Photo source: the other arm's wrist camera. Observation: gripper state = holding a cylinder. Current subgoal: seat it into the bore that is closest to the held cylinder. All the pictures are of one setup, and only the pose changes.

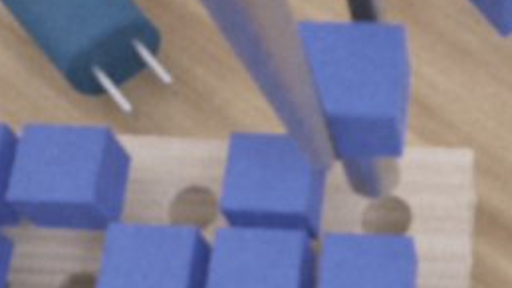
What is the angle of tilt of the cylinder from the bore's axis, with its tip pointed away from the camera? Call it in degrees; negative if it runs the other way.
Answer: 0

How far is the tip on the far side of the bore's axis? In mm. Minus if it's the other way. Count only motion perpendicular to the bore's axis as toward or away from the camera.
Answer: -0.1
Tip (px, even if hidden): (374, 176)
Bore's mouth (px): (385, 217)
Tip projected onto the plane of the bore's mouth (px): (385, 217)

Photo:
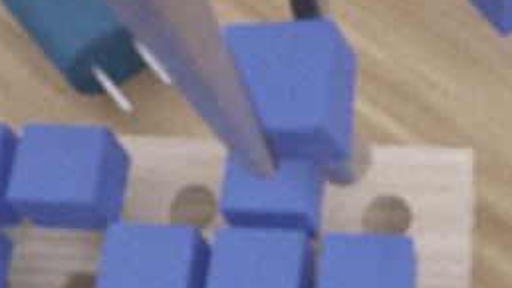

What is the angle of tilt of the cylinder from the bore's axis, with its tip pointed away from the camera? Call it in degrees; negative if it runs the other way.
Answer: 6
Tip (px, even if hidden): (345, 160)
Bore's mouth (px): (385, 217)
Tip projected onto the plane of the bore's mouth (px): (365, 222)

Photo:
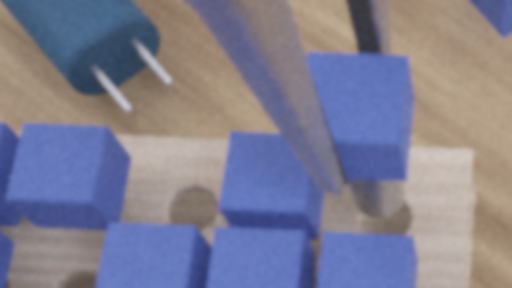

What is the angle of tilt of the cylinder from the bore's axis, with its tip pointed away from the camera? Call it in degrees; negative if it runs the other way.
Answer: 0

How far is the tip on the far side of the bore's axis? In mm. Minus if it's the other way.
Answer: 0.0
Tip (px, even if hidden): (379, 196)
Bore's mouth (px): (385, 217)
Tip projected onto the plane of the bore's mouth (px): (385, 217)

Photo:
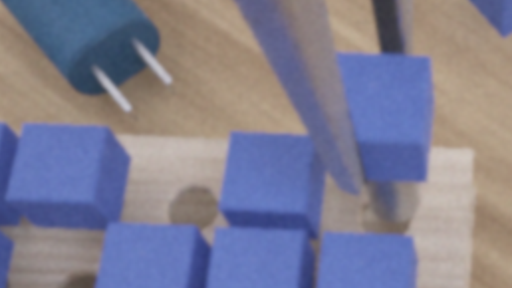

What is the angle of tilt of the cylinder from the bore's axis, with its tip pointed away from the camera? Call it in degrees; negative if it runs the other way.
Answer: -1

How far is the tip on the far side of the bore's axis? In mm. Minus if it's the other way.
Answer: -2.4
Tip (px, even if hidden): (395, 200)
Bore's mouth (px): (385, 217)
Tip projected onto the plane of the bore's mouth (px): (400, 223)

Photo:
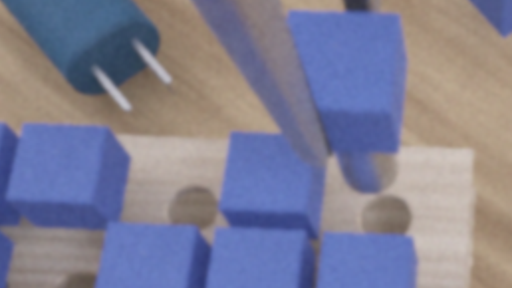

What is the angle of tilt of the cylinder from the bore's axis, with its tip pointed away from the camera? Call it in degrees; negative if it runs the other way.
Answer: 1

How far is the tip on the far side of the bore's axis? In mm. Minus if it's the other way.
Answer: -2.4
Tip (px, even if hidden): (371, 170)
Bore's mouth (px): (385, 217)
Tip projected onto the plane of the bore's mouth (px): (386, 226)
